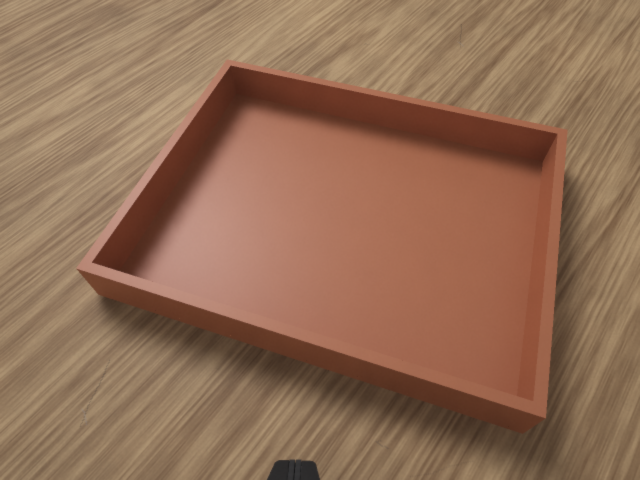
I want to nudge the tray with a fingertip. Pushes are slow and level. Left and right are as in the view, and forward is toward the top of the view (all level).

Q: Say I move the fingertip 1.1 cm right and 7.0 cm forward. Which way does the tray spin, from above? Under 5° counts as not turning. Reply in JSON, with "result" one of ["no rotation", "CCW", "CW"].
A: {"result": "no rotation"}

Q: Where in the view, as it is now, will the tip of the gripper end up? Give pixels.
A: (329, 267)

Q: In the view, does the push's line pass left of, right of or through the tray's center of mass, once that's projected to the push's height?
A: Through it

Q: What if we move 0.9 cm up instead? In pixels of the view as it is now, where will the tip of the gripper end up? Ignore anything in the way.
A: (294, 460)

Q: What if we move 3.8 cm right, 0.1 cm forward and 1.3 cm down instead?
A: (414, 469)

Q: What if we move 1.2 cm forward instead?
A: (296, 426)

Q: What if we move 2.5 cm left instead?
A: (213, 467)

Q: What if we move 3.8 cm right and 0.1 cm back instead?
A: (422, 470)

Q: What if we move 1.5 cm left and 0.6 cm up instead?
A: (242, 464)
